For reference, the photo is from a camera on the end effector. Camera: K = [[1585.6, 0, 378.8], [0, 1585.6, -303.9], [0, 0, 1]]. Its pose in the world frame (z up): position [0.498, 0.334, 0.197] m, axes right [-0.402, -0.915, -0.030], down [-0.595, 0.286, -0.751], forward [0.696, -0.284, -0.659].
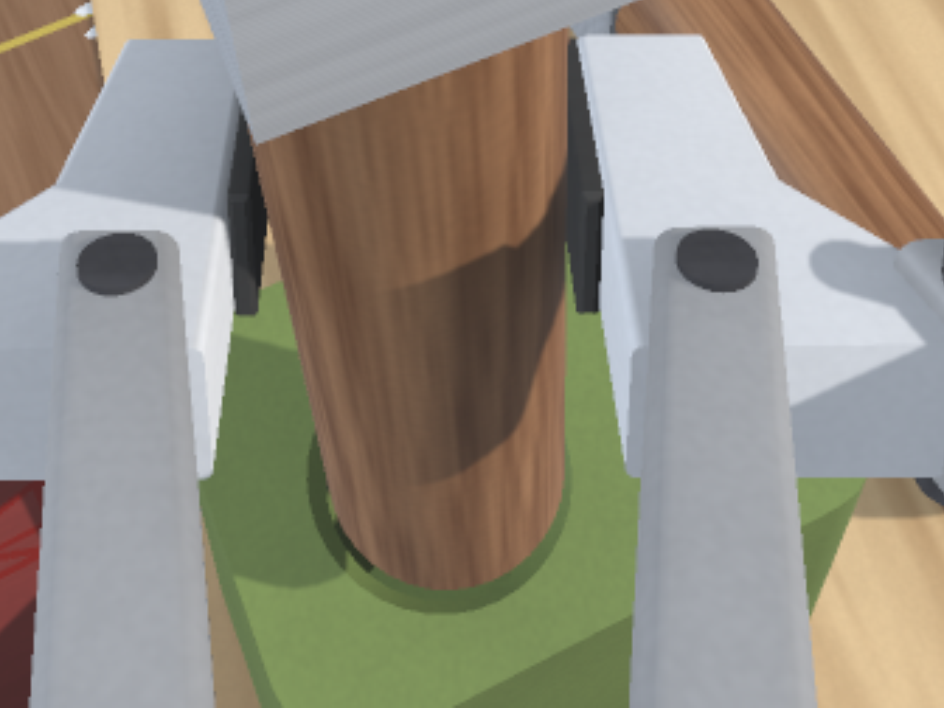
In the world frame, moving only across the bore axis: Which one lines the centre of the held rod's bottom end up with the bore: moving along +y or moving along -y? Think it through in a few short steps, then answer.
Move right ≈ -0.6 mm, along [-0.42, -0.91, 0.00]
Move to the far side ≈ 3.2 mm, along [0.91, -0.42, 0.00]
y: -0.6 × -0.91 + 3.2 × -0.42 = -0.8 mm
=> -y
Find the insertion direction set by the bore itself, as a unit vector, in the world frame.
[0.00, 0.00, -1.00]
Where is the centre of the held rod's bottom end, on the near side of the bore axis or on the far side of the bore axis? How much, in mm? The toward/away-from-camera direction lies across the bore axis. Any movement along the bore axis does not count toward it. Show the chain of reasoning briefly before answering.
Tip at [445, 461], bore at [439, 469]
Gap along the axis ≈ 9.2 mm
Pushed straight in, it lands at [445, 505]
Its miss has a component of 35.6 px to the near side
Scale that way ≈ 11.3 px/mm
Offset = 35.6 / 11.3 = 3.2 mm
=> 3.2 mm to the near side
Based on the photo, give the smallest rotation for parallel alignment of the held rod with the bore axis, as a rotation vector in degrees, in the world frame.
[2, -1, 0]
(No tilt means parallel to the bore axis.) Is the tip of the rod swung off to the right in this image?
Yes.
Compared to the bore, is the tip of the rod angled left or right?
Right.
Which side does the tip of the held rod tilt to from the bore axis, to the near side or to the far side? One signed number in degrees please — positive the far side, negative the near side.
0
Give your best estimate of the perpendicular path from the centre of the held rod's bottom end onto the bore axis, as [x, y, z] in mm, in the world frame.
[3.1, -0.8, 0.0]
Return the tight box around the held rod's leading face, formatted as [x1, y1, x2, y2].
[327, 347, 564, 589]
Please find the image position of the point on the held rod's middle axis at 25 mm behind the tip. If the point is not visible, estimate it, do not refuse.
[430, 320]
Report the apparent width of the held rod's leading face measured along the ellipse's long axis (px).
243
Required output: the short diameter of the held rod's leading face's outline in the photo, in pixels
236
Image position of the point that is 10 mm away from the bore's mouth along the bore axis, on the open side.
[438, 421]
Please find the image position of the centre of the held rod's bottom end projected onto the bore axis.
[438, 425]
